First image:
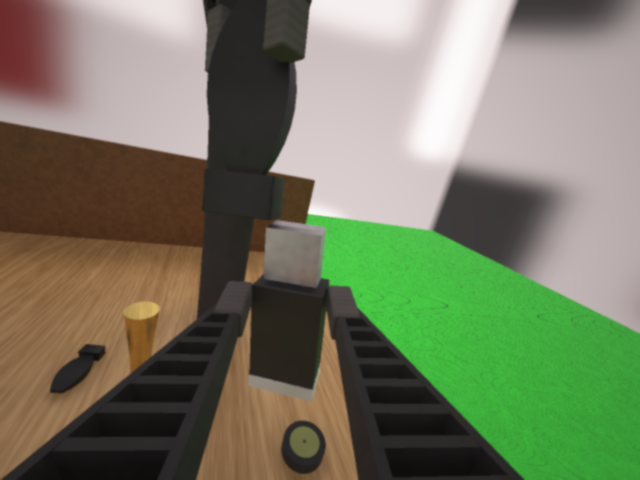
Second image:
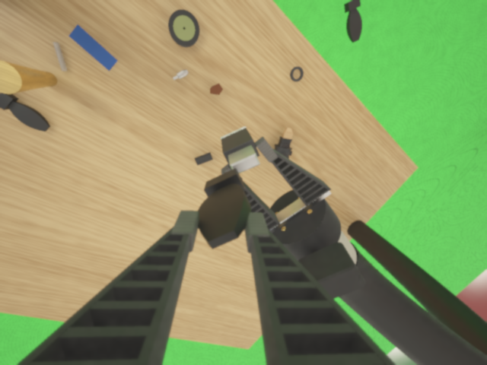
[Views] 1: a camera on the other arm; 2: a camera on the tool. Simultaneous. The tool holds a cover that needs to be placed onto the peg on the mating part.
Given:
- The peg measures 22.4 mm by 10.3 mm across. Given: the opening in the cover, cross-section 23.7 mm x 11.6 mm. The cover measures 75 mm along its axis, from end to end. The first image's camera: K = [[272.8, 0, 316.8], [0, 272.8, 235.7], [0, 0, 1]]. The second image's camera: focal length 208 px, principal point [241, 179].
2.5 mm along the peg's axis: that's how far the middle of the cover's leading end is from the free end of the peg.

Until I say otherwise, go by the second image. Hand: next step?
Tilt the cover's tail end 8° away from the camera, pivoting on its leading end. Move the cover 19.0 mm right and 9.9 mm towards the camera. Then push it straight on.
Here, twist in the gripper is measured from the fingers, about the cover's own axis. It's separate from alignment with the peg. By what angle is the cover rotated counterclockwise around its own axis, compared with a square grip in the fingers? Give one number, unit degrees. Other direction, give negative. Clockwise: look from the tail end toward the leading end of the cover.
29
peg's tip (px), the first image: [297, 225]
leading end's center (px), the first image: [243, 214]
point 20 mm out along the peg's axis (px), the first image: [300, 174]
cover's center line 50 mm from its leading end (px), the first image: [253, 80]
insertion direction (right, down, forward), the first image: [-0.09, 0.96, 0.27]
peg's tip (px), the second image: [245, 165]
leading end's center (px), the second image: [224, 182]
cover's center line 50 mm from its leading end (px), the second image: [223, 213]
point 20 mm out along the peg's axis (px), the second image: [249, 176]
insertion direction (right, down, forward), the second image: [-0.12, -0.45, 0.88]
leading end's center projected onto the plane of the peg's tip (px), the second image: [224, 181]
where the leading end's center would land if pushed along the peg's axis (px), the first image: [243, 221]
